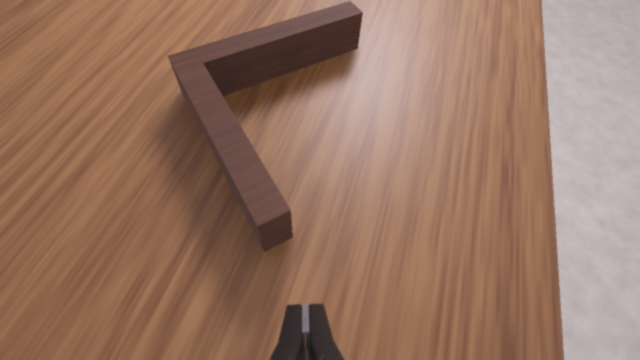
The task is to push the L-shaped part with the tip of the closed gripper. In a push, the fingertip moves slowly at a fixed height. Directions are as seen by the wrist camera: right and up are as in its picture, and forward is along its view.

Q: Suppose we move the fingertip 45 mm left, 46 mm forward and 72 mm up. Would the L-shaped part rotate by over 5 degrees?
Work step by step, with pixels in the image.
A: The push goes from (305, 317) to (230, 163).
In the image, it goes mostly up.
The center of mass is at (256, 92). Projected to the push's height, it's at (254, 80).
The push's line passes left of the center of mass.
Pushing up, left of the center of mass, turns it clockwise.
Answer: Yes.
